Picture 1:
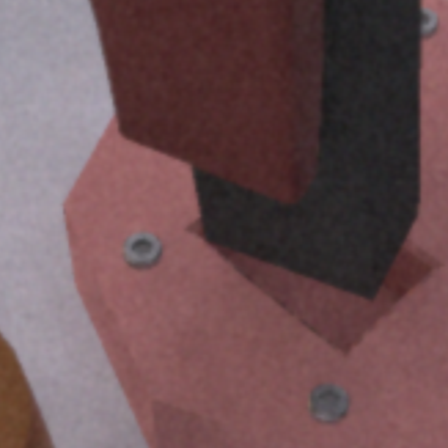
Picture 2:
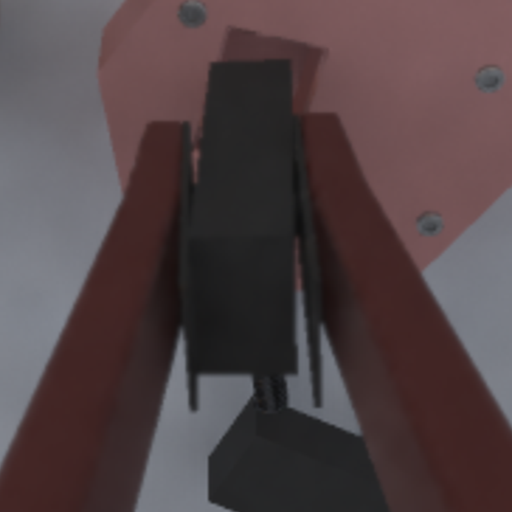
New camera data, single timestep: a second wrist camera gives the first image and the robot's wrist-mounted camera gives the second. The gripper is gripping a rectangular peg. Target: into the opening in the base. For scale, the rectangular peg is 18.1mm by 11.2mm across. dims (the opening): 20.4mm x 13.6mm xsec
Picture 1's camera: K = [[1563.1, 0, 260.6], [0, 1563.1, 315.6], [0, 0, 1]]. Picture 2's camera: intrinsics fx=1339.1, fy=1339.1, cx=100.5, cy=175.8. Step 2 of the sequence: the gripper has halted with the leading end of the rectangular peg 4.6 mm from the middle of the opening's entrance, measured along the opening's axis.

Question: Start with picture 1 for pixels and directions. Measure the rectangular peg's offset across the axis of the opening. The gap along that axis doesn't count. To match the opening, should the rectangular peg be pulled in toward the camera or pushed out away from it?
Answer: Pushed out

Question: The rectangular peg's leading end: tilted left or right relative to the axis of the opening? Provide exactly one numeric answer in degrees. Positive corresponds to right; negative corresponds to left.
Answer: 5

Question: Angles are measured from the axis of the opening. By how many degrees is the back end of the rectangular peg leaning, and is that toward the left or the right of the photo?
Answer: 5°, toward the left.

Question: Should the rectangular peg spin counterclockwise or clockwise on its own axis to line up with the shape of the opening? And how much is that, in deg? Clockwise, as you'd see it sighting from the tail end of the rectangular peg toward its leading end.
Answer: Clockwise, 17 degrees

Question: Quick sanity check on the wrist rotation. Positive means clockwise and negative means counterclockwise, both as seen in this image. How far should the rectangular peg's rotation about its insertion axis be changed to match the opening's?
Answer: 17°
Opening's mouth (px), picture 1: (313, 247)
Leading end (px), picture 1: (312, 226)
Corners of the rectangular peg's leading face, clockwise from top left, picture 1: (255, 156), (419, 212), (373, 301), (205, 240)
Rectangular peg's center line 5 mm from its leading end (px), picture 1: (309, 196)
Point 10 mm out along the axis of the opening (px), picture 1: (317, 187)
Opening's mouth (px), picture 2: (257, 103)
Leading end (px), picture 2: (253, 119)
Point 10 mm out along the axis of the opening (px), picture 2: (260, 138)
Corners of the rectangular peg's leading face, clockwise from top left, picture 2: (209, 61), (291, 58), (294, 175), (216, 177)
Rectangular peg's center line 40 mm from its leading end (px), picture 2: (246, 266)
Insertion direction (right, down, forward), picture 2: [0.06, -0.53, 0.85]
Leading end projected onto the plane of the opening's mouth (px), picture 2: (252, 104)
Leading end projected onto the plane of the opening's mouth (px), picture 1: (310, 253)
